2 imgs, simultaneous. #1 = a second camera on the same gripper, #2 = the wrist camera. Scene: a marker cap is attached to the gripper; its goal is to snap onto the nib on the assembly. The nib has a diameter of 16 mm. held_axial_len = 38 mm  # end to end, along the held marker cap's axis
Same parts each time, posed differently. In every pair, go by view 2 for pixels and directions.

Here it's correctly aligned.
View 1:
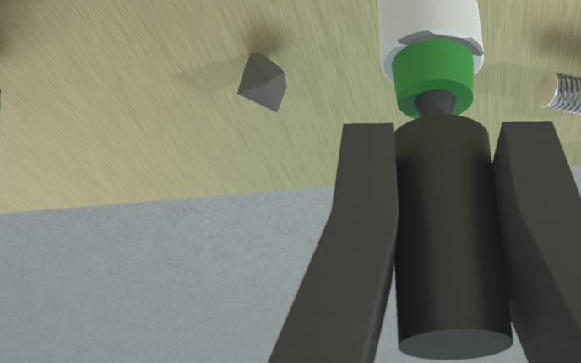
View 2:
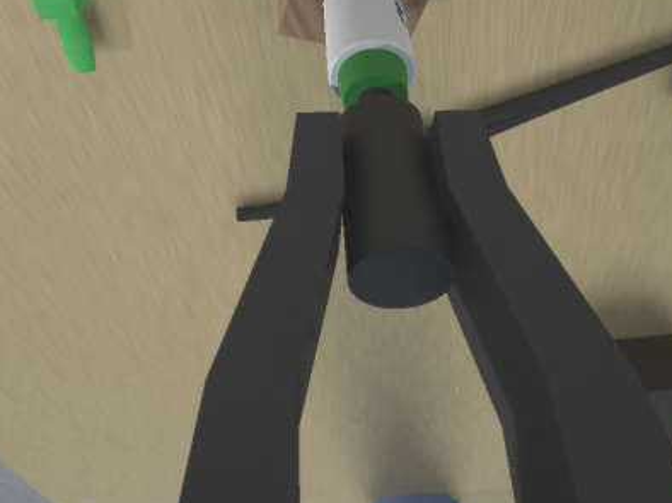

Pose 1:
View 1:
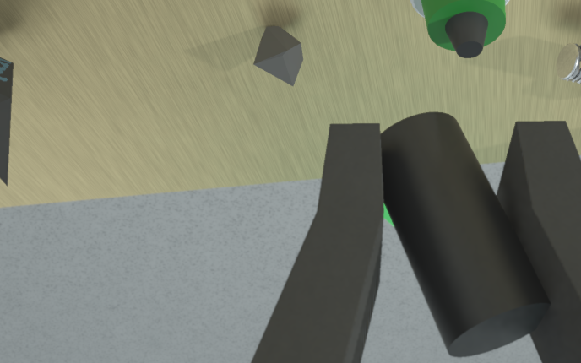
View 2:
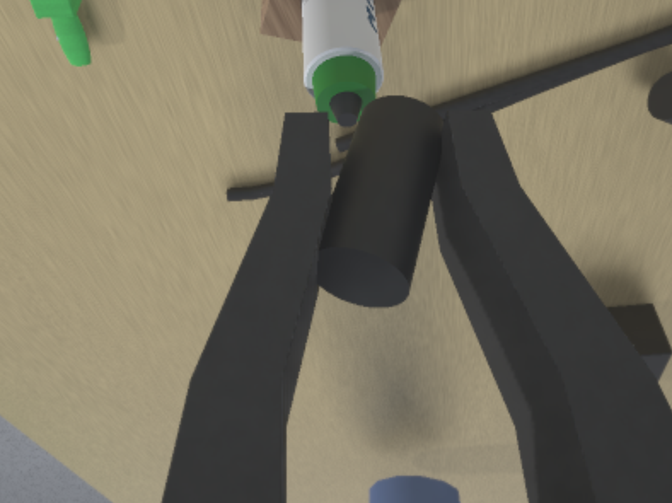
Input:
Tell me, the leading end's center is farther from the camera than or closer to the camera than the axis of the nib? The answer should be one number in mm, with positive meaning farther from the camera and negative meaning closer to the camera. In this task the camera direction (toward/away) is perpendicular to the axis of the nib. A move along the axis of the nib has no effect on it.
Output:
-9

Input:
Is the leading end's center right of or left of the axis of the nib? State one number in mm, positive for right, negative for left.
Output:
12
